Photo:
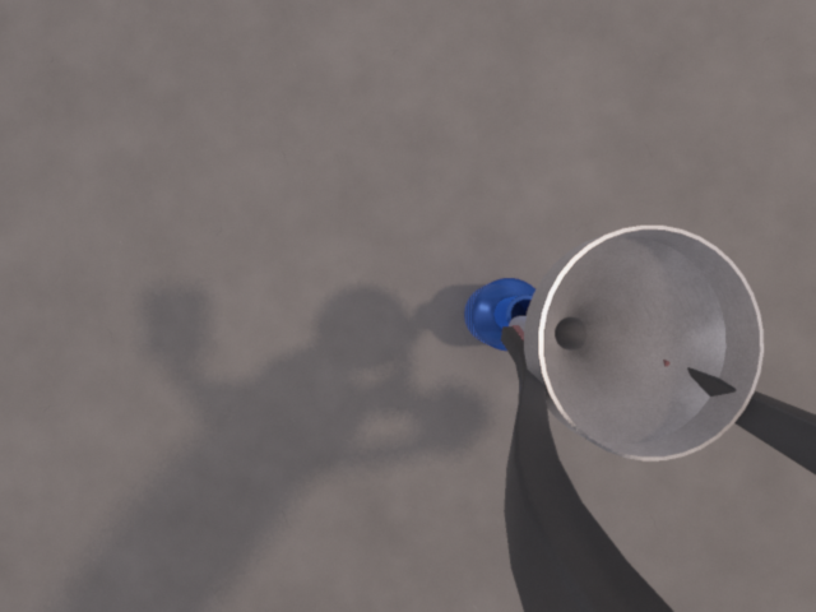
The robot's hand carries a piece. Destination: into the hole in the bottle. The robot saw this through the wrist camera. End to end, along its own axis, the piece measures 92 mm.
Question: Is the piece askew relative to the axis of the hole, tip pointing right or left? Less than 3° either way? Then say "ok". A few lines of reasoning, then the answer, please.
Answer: Tip at (519, 327)
50 mm back along its center line: (571, 333)
If it were straight, that would be at (552, 332)
The difference has a component of 19.3 px right
At about 3.15 px/mm, that's 19.3 / 3.15 = 6.1 mm
Its back end leans asin(6.1 / 50) = 7° that way, so its tip points left
=> Left
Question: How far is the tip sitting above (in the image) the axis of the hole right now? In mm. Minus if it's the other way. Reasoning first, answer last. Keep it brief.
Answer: Tip at (519, 327), hole at (526, 314)
Gap along the axis ≈ 9.1 mm
Pushed straight in, it lands at (515, 327)
Its miss has a component of 12.9 px down in the image
Scale that way ≈ 2.2 px/mm
Offset = 12.9 / 2.2 = 5.9 mm
=> -5.9
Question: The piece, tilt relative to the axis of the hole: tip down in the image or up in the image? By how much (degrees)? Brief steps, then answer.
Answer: Tip at (519, 327)
50 mm back along its center line: (571, 333)
If it were straight, that would be at (552, 332)
The difference has a component of 1.0 px down in the image
At about 3.11 px/mm, that's 1.0 / 3.11 = 0.3 mm
Its back end leans asin(0.3 / 50) = 0° that way
=> 0°
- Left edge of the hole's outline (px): (510, 314)
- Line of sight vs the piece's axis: 19°
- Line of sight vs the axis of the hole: 12°
